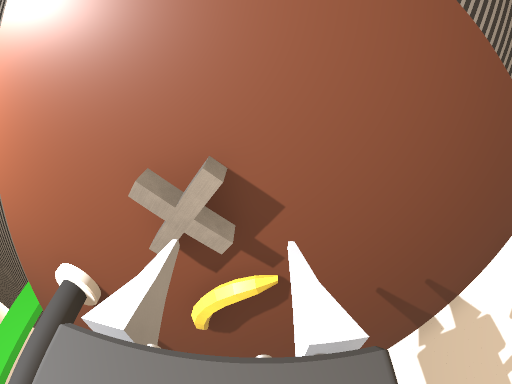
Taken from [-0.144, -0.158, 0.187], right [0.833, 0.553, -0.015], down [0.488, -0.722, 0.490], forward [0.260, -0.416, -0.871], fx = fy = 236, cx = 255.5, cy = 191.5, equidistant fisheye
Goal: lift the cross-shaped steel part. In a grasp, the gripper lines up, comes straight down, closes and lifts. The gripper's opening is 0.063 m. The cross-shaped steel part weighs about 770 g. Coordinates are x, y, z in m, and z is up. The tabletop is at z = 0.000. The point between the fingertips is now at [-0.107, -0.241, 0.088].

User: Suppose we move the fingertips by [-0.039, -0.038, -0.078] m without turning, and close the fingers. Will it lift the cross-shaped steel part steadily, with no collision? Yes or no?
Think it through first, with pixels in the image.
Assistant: Open fingertips: [151, 191] and [216, 191]
Their height above the table: 0.010 m
Way in: a finger hits the cross-shaped steel part at [145, 202].
Answer: No
